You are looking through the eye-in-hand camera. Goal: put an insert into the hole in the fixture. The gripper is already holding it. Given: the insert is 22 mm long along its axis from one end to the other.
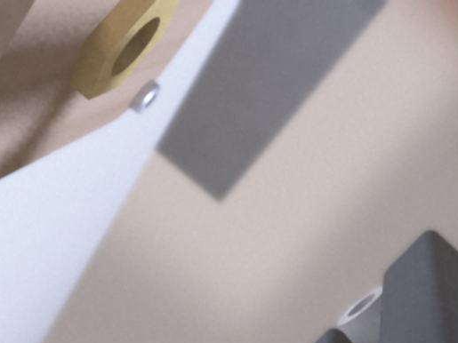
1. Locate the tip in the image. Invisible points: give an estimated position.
(360, 305)
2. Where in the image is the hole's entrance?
(135, 46)
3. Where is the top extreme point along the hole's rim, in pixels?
(159, 17)
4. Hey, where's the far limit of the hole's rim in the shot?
(141, 53)
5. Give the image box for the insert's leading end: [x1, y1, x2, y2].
[337, 285, 385, 325]
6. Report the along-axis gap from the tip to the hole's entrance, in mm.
44.7 mm
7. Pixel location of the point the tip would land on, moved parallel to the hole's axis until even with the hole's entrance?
(99, 84)
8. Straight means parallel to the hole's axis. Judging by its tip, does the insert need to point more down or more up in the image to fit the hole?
down
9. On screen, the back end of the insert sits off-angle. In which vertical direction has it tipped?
Down
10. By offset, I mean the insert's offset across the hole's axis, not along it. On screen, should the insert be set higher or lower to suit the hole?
higher
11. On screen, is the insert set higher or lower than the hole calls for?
lower
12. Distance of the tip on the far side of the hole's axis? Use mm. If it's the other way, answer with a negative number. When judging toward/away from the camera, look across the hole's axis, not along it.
-2.2
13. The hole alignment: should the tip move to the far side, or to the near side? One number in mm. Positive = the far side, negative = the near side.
2.2
